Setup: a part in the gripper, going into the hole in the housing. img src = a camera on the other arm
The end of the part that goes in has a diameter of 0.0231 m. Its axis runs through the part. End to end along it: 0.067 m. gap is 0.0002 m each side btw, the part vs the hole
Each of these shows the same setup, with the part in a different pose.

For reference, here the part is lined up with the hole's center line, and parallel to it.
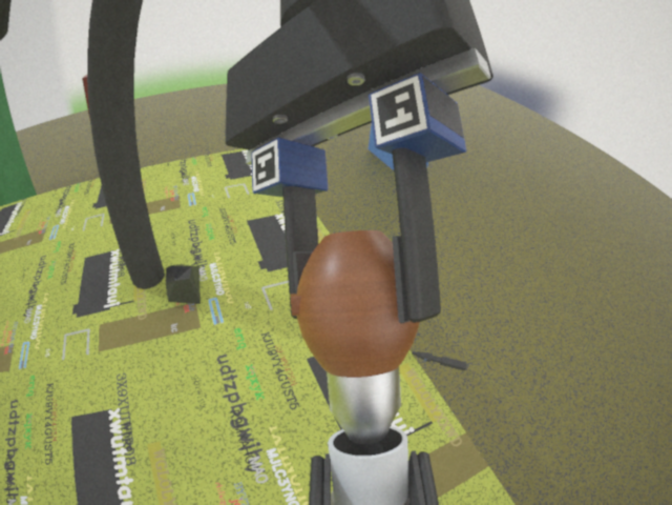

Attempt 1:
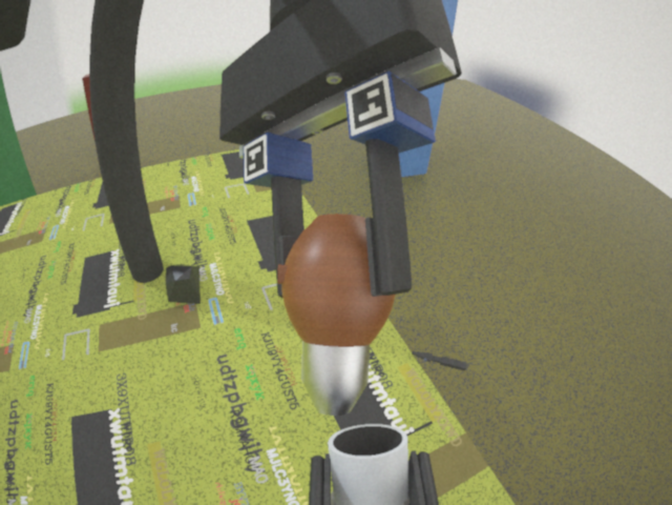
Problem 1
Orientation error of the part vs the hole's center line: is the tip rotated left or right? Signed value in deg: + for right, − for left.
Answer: -7

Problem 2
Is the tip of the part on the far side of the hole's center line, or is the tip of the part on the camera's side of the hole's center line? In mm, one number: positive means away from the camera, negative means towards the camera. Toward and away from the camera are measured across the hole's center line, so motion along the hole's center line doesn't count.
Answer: +8.3

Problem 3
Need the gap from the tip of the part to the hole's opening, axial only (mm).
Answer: 8.8 mm

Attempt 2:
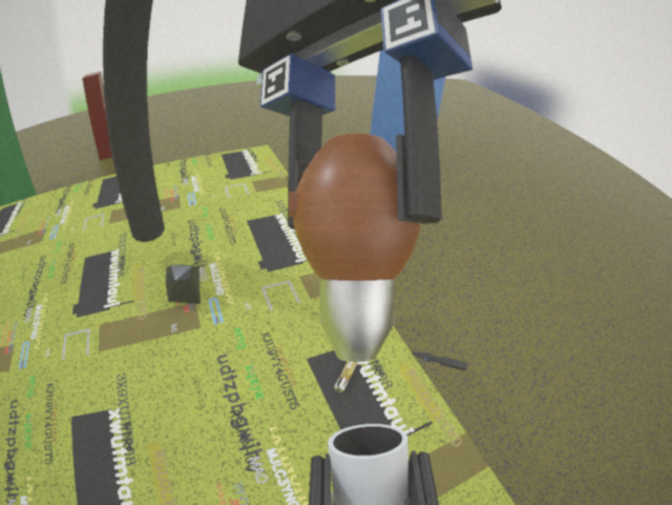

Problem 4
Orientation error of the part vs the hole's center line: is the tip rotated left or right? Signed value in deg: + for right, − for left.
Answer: -5

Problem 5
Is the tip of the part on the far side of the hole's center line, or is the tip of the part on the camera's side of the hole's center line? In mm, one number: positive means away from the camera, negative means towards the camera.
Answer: -1.6

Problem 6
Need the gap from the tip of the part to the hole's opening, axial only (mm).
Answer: 29.9 mm

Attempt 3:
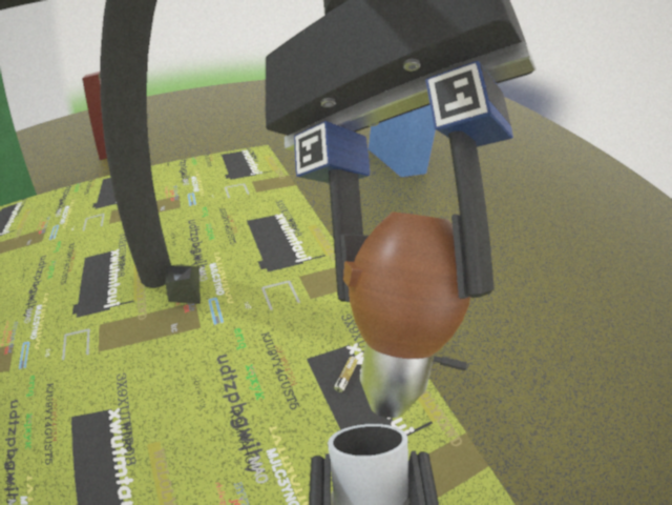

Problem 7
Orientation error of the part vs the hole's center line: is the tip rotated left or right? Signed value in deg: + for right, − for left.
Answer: -12

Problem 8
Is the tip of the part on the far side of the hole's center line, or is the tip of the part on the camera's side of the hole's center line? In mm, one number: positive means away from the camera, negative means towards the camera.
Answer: +8.4

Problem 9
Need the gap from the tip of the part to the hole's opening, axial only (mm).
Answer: 7.6 mm

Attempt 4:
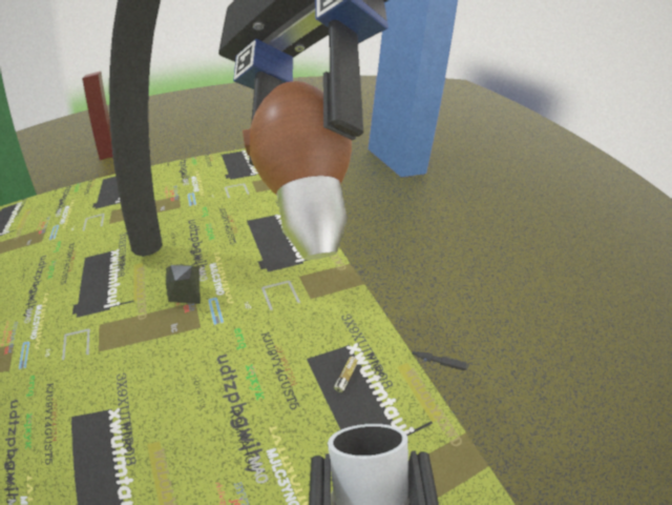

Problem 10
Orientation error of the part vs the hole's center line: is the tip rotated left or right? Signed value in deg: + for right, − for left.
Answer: +6

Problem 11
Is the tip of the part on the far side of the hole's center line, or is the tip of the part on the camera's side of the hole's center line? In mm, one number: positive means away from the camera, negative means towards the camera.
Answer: +11.3

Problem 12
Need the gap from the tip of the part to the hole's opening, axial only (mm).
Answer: 62.9 mm

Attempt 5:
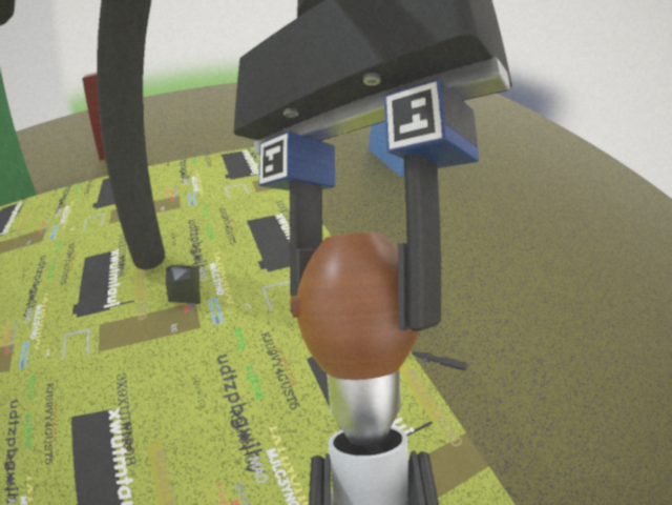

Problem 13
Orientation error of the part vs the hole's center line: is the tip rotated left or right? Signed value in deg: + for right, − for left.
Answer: 0

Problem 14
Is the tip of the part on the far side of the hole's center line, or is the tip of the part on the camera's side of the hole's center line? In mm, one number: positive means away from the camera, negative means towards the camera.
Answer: -0.2

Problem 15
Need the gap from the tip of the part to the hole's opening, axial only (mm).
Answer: 0.7 mm

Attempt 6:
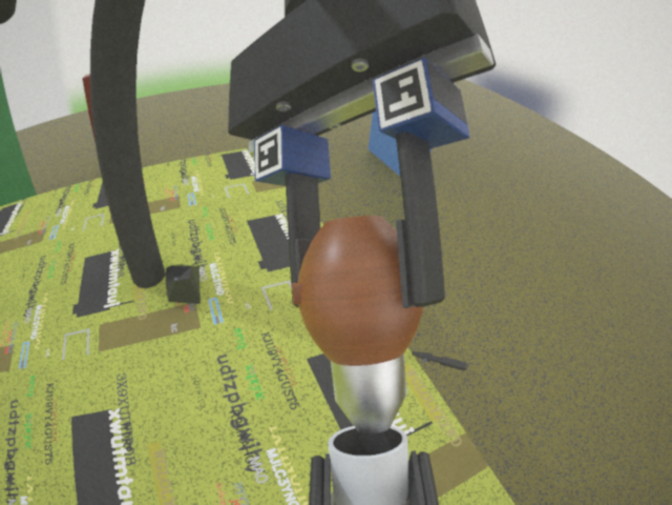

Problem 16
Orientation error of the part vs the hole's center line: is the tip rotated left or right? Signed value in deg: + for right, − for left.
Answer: +2

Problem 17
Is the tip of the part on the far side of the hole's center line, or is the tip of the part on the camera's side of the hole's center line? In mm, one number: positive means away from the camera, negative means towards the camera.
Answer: -0.5

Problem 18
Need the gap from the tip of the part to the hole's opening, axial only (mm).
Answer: 5.5 mm

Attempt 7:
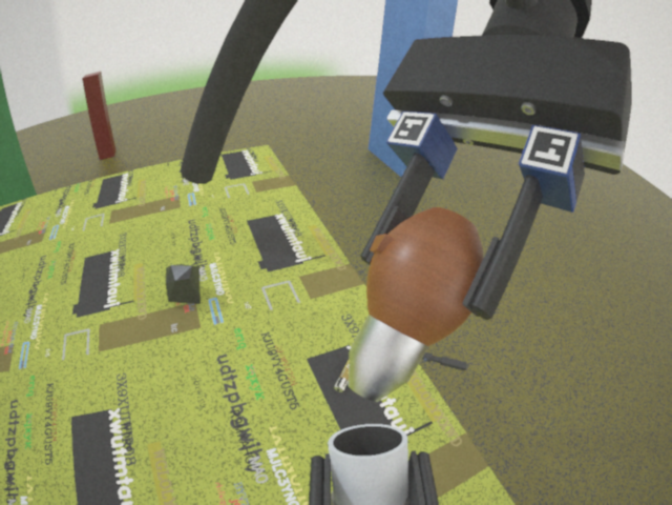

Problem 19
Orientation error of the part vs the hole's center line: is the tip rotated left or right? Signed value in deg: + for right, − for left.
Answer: -33

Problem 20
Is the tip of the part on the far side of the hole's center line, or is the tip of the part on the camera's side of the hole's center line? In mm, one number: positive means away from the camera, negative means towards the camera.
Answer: +6.6

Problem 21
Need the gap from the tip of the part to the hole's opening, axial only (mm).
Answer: 15.2 mm
